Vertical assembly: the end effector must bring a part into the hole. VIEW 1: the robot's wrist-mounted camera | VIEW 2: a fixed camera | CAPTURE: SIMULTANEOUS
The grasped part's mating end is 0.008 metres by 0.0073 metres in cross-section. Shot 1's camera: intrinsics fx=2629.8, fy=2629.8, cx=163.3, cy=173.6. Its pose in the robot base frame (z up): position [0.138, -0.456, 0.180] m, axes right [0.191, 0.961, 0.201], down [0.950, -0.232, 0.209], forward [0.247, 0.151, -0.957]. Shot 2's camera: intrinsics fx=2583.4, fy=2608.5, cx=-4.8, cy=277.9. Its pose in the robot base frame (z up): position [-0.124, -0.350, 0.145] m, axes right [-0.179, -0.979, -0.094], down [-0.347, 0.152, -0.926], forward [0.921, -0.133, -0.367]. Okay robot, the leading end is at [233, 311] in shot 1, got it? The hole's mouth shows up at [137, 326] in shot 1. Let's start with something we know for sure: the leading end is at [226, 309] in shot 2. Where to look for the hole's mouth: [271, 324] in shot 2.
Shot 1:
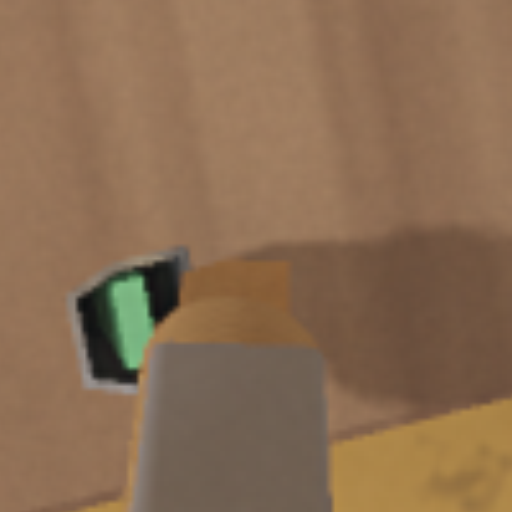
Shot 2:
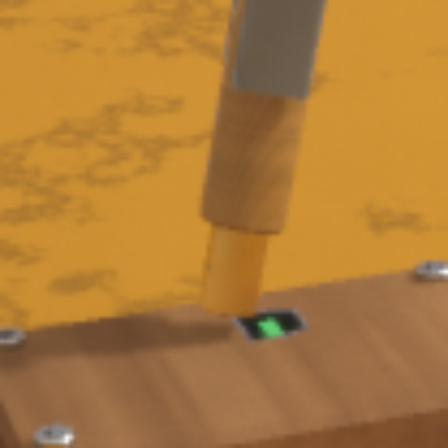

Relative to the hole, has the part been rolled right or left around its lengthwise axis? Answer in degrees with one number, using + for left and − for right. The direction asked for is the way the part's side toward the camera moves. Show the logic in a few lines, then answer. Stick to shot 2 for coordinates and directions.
Across its leading end, its midline runs from [200, 305] to [253, 313]
Matched to the hole, that would run from [201, 306] to [252, 311]
So it's rolled about 12° left
So: 12
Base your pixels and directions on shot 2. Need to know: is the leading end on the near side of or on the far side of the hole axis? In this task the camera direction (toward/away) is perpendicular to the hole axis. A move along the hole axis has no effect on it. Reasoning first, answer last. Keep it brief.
Shot 2: leading end at [226, 309], hole at [271, 324]
Shot 1: leading end at [233, 311], hole at [137, 326]
Let g be the gap along the axis, d the offset away from shot 2's camera, and s the offset to the right in shot 2
s ≈ -6.0 mm
In shot 2 it looks 2.4 mm out along the axis: 0.92 g + 0.39 d = 2.4
In shot 1 it looks 3.1 mm out along the axis: 0.33 g + 0.75 d - 0.57 s = 3.1
Solving: g = 3.4 mm, d = -1.9 mm
So: Near side
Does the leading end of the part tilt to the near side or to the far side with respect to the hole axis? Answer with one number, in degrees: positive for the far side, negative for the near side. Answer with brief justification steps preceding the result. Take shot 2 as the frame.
If it were straight, the part would be seen about 67° from end-on
It's seen about 77° from end-on
Its back end leans 77 - 67 = 10° to the far side, so its leading end points to the near side
So: -10
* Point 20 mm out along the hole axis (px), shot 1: [198, 410]
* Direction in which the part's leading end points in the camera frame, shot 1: [0.04, -0.36, 0.93]
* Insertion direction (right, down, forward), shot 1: [-0.20, -0.21, 0.96]
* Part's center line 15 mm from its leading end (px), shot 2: [245, 201]
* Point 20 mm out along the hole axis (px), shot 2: [263, 186]
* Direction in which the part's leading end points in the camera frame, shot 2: [-0.15, 0.96, 0.23]
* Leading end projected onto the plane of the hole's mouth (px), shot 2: [228, 332]
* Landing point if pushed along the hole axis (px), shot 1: [222, 299]
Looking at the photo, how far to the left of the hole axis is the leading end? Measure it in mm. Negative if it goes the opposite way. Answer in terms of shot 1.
-6.1
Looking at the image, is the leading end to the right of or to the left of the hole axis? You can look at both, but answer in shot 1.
Right
